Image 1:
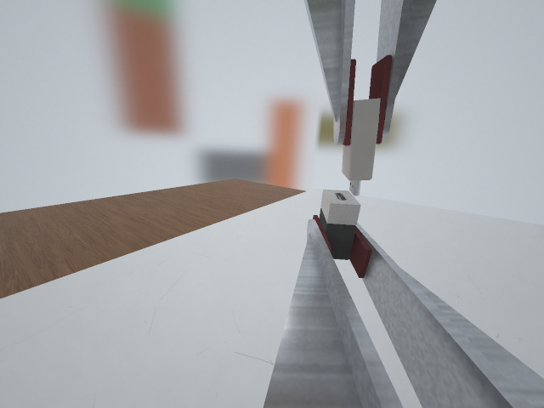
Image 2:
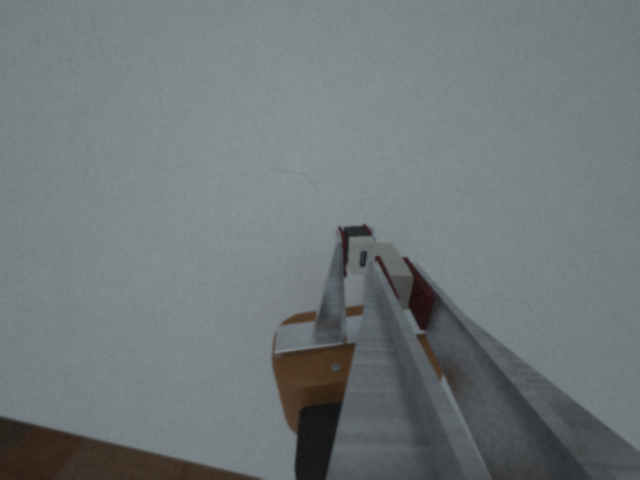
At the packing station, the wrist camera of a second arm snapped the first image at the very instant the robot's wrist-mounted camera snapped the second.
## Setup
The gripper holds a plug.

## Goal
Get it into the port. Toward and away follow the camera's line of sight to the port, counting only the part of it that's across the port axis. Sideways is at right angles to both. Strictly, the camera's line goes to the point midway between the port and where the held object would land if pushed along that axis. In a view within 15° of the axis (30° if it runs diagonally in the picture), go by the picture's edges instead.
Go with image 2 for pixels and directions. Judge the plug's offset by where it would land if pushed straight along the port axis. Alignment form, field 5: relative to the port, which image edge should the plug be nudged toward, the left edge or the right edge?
Left edge
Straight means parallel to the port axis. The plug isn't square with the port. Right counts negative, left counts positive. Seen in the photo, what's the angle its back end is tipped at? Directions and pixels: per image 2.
5°
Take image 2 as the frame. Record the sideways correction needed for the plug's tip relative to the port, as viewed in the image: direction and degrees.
Left, 5°
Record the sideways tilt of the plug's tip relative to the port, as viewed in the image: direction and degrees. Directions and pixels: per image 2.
Right, 5°
